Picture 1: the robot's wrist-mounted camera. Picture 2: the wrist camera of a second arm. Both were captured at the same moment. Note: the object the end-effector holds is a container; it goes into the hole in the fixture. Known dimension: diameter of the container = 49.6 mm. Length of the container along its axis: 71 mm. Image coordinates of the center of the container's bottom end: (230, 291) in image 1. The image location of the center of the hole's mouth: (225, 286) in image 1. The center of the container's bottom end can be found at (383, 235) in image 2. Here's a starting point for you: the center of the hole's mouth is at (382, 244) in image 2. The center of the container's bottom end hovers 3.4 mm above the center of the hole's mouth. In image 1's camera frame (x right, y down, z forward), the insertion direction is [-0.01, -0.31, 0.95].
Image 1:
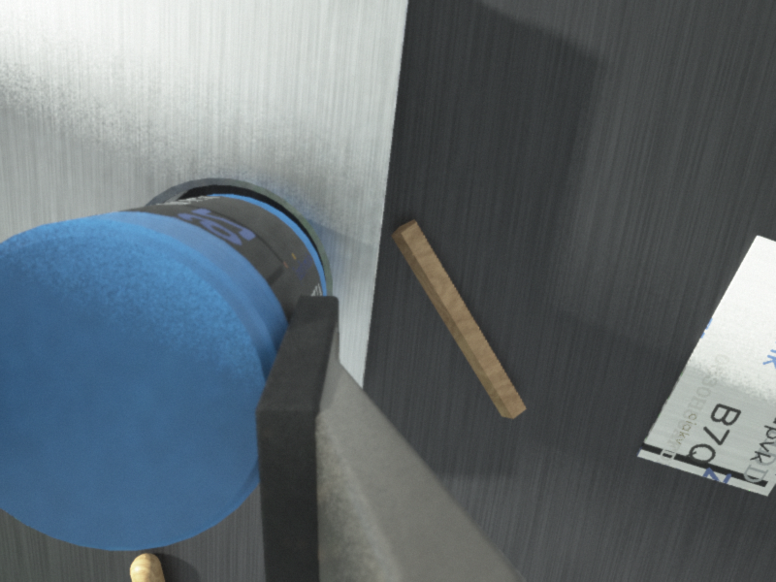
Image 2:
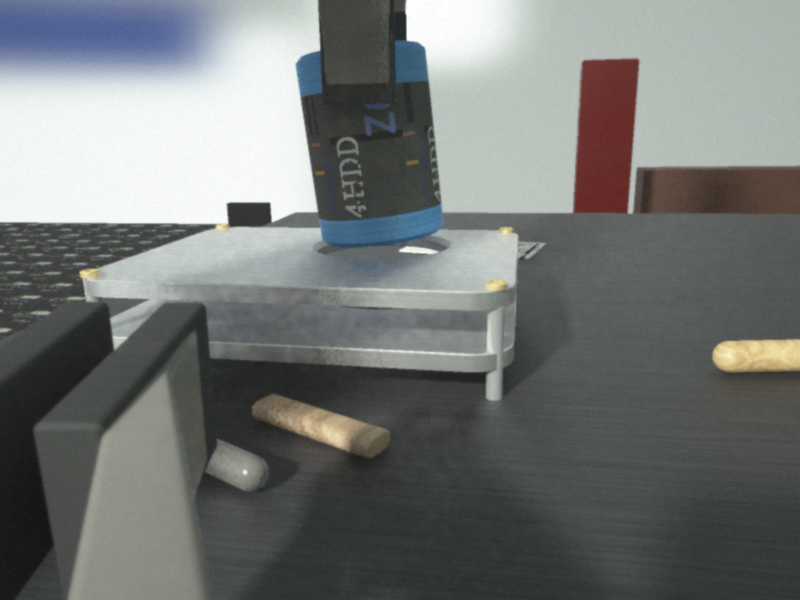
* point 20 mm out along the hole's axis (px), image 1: (203, 312)
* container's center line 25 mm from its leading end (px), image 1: (201, 316)
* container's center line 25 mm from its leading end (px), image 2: (375, 173)
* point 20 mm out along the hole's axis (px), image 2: (380, 194)
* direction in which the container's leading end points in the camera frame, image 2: [0.12, 0.96, 0.26]
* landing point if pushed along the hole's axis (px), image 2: (383, 243)
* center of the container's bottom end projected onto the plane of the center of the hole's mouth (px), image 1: (233, 287)
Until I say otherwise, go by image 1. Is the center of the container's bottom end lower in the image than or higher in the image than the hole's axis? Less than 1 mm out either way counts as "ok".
ok
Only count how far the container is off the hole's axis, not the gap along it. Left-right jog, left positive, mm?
2.1 mm
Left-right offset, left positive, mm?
-2.1 mm
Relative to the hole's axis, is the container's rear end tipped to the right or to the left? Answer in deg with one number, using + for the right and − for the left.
-0.4
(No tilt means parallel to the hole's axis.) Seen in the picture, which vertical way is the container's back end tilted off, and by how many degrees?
Up, 5.9°
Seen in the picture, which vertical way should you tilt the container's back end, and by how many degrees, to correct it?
Down, 5.9°
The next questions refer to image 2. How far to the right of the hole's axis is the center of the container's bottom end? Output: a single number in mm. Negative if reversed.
0.6
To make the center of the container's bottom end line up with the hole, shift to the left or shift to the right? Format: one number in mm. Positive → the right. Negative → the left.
-0.6
